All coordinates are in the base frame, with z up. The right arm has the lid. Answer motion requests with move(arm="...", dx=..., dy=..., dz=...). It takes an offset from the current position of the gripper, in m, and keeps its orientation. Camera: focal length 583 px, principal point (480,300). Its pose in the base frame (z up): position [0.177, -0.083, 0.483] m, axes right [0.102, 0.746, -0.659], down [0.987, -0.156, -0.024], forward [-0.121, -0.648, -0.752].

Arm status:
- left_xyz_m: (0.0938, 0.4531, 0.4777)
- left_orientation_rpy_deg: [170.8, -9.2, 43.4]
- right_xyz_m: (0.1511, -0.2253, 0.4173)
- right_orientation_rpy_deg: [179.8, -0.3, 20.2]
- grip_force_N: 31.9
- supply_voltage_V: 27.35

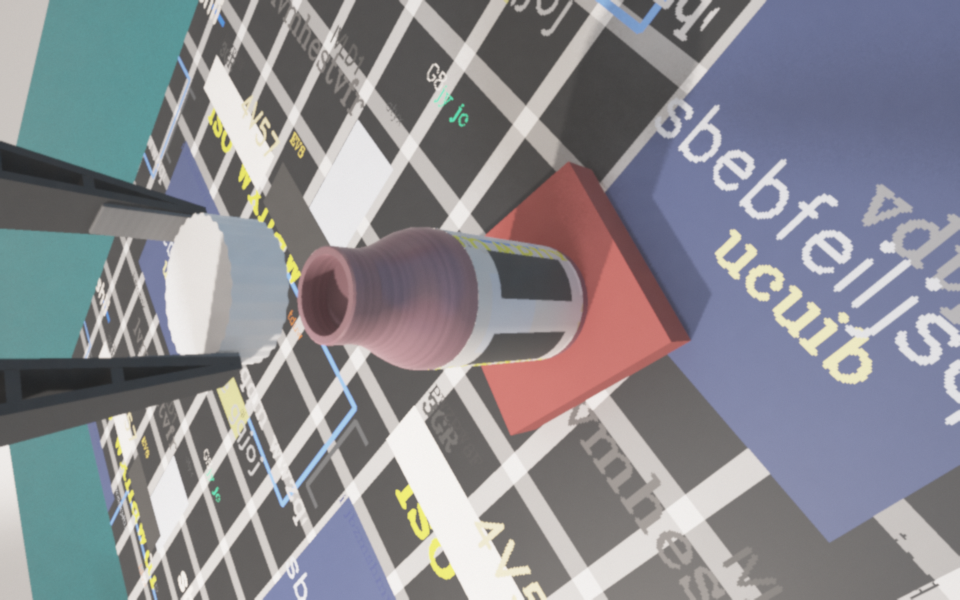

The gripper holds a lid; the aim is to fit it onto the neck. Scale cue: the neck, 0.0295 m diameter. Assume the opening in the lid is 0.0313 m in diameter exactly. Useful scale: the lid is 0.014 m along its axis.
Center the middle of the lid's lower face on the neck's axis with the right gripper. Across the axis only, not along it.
move(arm="right", dx=-0.0005, dy=-0.0040, dz=0.0000)
